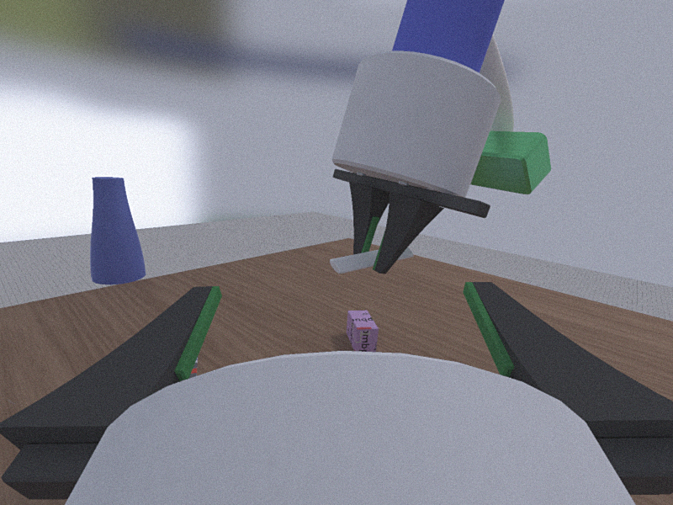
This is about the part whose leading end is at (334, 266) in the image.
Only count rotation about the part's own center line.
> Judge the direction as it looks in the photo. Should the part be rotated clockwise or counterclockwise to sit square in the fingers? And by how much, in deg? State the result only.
counterclockwise, 17.4 deg

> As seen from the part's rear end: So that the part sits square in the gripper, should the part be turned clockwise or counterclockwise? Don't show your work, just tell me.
clockwise

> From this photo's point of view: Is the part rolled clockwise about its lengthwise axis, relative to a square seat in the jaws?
yes
